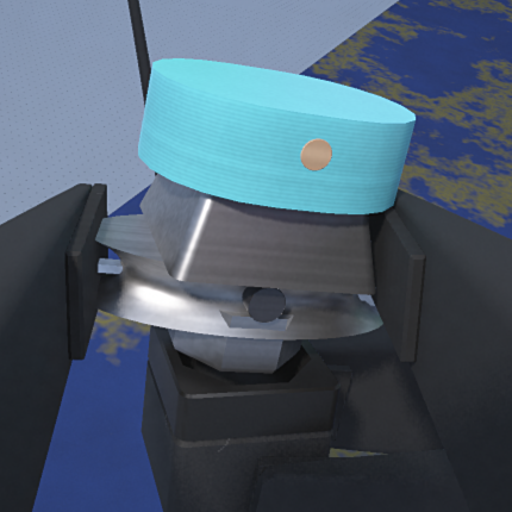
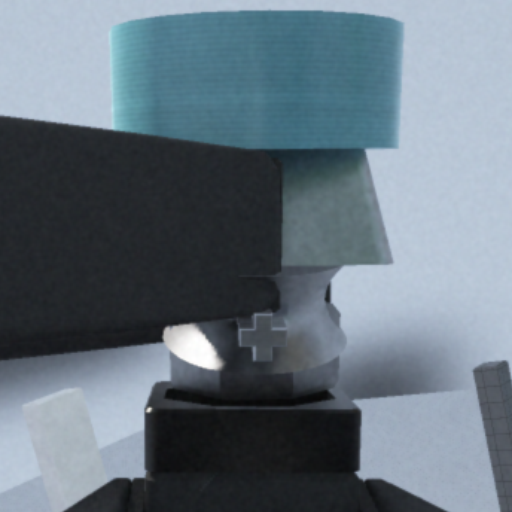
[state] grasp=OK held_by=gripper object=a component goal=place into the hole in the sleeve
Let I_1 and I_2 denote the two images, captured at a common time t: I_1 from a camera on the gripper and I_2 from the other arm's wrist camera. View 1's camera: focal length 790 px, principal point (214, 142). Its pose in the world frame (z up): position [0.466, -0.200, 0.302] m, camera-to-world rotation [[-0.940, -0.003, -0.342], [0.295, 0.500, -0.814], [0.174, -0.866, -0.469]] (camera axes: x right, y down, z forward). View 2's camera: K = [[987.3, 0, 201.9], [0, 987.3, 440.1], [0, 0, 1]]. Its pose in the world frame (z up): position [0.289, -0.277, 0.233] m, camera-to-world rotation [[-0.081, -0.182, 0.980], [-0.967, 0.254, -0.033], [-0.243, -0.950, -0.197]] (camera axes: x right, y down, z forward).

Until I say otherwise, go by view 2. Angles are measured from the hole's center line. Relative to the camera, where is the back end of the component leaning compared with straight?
Toward the camera

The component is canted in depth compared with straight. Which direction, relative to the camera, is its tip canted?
Away from the camera

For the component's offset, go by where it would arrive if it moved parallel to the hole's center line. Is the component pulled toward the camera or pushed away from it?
pushed

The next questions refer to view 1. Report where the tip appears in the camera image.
(229, 338)

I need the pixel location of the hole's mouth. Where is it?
(240, 347)

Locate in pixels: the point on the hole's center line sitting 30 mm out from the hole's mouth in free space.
(261, 176)

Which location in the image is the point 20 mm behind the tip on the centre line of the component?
(253, 227)

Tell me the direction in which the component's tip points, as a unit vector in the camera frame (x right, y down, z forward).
[-0.19, 0.95, 0.24]

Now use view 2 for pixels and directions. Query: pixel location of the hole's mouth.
(248, 393)

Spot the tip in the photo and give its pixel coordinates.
(253, 381)

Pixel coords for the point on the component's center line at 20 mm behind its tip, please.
(253, 227)

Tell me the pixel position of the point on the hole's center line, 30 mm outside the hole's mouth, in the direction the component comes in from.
(251, 157)

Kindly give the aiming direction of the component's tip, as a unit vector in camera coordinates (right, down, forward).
[0.01, 0.96, 0.28]

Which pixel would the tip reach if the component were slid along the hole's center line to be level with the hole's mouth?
(252, 391)

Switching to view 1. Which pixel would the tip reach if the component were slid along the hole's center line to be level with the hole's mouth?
(228, 346)
